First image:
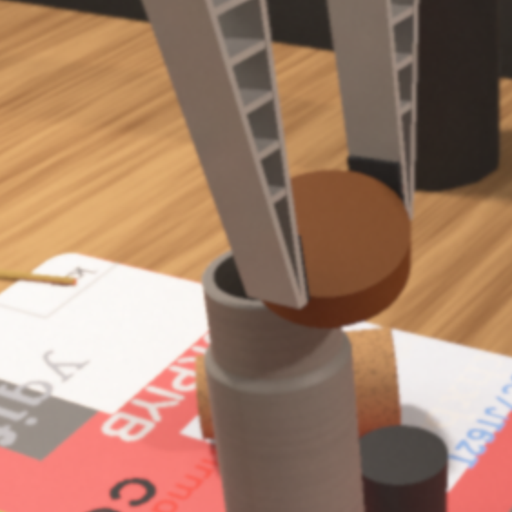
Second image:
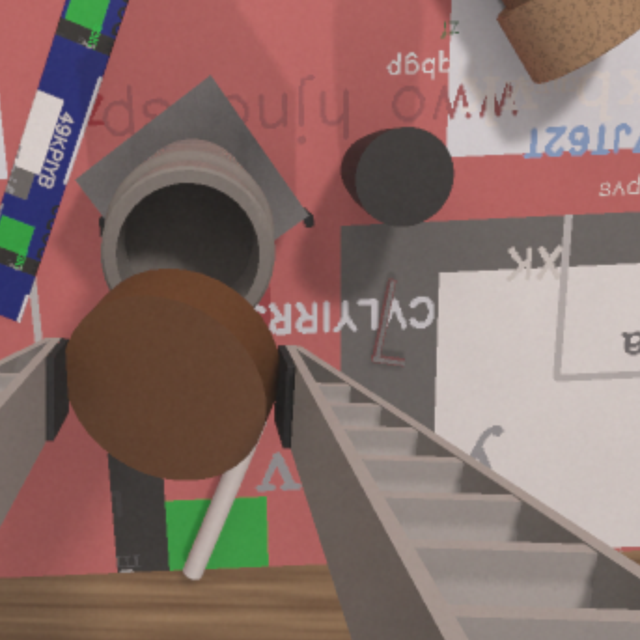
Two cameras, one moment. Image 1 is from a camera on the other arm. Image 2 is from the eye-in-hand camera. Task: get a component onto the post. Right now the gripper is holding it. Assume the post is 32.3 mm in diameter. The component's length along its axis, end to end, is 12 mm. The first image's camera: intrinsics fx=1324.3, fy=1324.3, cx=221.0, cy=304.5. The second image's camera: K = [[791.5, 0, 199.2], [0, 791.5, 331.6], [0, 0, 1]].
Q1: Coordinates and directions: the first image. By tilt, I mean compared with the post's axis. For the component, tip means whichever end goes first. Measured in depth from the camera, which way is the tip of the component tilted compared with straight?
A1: Away from the camera
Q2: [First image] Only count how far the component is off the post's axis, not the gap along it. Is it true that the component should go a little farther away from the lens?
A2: Yes
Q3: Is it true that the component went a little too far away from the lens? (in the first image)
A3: No
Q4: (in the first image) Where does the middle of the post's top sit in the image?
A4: (268, 271)
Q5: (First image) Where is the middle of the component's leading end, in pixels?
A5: (329, 264)
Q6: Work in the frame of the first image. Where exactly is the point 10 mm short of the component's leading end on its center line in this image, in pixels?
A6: (327, 235)
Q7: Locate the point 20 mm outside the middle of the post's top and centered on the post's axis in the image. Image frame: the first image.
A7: (260, 195)
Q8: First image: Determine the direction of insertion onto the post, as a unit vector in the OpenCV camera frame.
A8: [0.11, 0.85, 0.51]
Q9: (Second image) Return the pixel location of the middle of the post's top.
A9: (187, 255)
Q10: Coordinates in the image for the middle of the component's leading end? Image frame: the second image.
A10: (182, 360)
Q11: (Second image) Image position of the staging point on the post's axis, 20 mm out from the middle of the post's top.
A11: (186, 276)
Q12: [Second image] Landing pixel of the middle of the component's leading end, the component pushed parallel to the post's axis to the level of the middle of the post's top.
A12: (183, 350)
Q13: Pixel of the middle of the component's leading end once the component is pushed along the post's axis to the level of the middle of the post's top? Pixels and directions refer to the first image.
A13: (331, 290)
